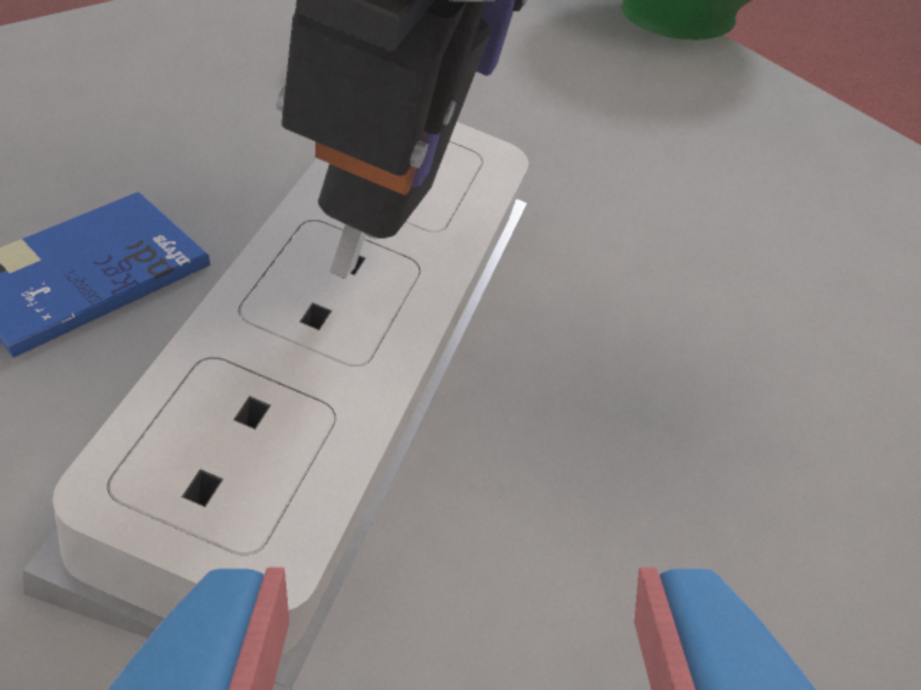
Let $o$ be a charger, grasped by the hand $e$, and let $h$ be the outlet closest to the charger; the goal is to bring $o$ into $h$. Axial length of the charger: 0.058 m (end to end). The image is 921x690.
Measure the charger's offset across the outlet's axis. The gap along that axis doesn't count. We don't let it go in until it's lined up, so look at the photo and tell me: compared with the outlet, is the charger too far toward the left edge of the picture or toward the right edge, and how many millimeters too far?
Toward the right edge, 3.9 mm
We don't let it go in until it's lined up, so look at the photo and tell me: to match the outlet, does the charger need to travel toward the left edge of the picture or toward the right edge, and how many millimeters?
Toward the left edge, 3.9 mm
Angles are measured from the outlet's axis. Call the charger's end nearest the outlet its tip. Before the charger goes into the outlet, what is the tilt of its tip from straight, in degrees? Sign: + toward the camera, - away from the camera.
+11°
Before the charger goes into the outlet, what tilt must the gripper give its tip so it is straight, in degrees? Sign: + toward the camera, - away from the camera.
-11°
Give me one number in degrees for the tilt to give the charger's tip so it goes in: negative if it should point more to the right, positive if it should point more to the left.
-6°
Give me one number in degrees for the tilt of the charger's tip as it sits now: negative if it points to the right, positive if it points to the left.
+6°
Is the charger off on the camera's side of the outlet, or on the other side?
the camera's side
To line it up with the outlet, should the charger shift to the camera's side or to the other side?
the other side
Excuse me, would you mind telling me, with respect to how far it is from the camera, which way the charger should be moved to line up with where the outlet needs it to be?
Farther from the camera
